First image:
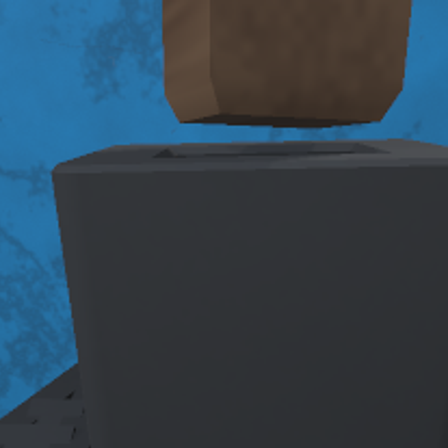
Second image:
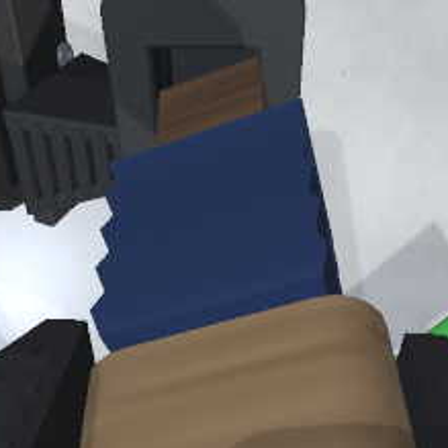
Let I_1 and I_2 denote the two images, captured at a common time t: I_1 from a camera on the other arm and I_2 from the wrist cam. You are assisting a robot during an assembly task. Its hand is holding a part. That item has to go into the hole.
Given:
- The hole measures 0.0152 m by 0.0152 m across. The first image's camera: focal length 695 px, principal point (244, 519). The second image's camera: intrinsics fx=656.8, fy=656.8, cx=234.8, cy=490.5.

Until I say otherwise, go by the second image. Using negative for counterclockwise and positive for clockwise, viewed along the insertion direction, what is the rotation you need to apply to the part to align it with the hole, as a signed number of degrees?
+17.1°
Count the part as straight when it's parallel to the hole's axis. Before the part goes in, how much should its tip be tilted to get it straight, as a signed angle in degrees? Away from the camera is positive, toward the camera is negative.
+1.8°
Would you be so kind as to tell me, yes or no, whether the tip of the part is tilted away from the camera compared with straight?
No
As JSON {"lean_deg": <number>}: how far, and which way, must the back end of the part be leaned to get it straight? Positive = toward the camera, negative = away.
{"lean_deg": 1.8}
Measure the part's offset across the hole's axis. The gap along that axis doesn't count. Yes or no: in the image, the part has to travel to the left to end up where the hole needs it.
Yes
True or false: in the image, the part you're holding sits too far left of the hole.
False
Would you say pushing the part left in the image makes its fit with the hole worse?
No
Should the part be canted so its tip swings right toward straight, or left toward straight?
Right
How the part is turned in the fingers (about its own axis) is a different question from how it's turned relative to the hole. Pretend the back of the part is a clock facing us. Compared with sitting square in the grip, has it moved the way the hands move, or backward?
It has moved backward, 18.6°.
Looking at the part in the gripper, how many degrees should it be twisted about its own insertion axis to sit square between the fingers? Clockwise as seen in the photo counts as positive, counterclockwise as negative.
18.6°
